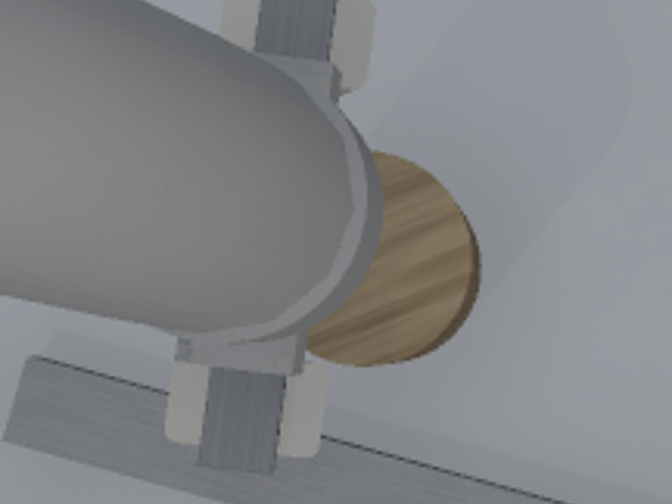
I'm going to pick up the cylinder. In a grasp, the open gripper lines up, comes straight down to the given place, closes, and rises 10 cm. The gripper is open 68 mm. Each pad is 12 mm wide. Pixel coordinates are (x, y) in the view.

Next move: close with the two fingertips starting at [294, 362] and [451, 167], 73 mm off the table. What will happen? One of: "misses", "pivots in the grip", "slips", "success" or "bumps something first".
success
